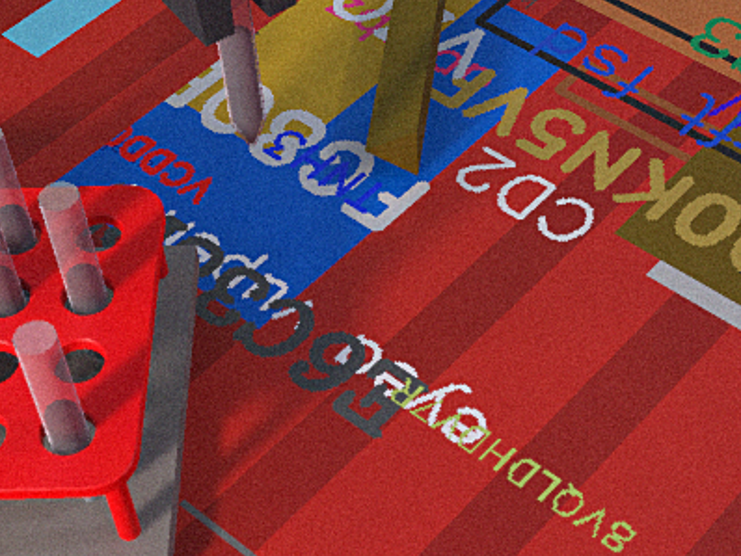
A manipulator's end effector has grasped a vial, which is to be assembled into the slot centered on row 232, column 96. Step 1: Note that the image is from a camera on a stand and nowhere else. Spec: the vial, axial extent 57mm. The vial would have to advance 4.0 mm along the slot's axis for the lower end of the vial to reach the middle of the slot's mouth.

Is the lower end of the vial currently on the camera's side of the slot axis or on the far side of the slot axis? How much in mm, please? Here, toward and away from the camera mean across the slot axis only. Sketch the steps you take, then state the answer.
Leading end at (251, 143), slot at (96, 232)
Gap along the axis ≈ 4.0 mm
Pushed straight in, it lands at (253, 155)
Its miss has a component of 46.5 px away from the camera
Scale that way ≈ 3.01 px/mm
Offset = 46.5 / 3.01 = 15.4 mm
So: 15.4 mm to the far side
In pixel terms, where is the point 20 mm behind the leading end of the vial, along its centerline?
(241, 78)
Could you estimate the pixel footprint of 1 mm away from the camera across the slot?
3.1
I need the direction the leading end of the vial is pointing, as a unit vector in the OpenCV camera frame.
[0.05, 0.62, 0.79]
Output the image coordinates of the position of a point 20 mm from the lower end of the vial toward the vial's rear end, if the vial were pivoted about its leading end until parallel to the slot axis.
(242, 79)
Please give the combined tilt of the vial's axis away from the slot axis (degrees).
1
